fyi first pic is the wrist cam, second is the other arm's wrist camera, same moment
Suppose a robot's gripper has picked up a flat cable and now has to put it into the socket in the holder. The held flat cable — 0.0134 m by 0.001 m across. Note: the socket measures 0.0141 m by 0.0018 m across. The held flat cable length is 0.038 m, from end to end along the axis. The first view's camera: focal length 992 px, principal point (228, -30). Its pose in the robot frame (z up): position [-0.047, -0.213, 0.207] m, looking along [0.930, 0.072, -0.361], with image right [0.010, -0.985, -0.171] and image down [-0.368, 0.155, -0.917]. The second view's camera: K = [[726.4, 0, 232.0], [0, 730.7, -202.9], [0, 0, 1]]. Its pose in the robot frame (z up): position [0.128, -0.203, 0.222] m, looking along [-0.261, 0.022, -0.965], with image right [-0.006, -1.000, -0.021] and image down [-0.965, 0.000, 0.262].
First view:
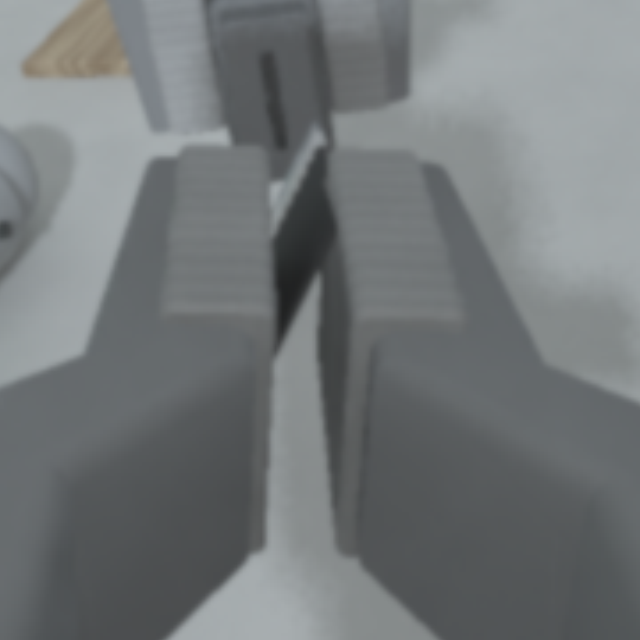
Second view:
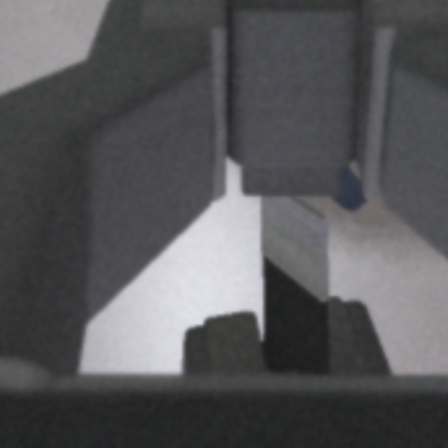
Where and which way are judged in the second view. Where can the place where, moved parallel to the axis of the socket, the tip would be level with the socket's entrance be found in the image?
(293, 112)
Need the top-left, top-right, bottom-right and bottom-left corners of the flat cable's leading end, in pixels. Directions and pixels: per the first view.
(313, 122), (321, 126), (271, 228), (263, 224)
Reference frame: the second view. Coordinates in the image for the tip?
(292, 197)
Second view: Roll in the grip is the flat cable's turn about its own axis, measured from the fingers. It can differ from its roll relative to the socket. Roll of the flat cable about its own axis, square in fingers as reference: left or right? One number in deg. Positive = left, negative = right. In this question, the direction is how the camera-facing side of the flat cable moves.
-24
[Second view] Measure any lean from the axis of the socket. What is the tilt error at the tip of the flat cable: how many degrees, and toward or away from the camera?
16° away from the camera
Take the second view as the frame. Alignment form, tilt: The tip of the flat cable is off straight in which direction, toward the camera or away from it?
The tip is off straight by 16° away from the camera.
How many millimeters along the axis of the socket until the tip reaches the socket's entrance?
12.8 mm
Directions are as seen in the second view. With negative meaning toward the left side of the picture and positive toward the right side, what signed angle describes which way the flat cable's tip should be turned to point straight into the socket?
+2°
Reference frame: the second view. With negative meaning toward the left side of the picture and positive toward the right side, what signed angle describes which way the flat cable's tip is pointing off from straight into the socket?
-2°
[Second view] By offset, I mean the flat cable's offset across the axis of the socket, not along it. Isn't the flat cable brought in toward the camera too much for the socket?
No
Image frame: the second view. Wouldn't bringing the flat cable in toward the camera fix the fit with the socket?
Yes
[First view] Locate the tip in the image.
(292, 175)
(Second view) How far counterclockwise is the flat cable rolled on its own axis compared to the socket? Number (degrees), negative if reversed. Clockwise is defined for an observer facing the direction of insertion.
-34
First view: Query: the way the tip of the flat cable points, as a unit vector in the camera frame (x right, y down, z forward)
[0.05, -0.06, 1.00]
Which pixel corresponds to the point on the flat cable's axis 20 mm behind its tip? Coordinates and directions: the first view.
(295, 230)
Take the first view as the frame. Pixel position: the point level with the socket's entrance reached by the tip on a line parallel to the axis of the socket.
(288, 122)
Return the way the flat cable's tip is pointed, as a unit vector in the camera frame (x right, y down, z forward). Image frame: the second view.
[-0.01, -1.00, 0.06]
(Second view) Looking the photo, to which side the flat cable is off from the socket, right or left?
Right
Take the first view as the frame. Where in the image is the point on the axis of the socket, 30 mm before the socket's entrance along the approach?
(283, 242)
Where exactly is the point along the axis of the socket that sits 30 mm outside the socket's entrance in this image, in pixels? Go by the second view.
(282, 323)
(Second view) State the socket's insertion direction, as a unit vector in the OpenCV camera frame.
[-0.01, -0.97, -0.22]
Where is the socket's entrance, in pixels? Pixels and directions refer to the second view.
(284, 128)
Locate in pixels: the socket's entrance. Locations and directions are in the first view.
(274, 103)
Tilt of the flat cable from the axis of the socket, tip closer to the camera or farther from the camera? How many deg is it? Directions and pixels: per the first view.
16 degrees farther
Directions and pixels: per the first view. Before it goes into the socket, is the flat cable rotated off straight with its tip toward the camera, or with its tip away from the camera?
It's rotated with its tip away from the camera.
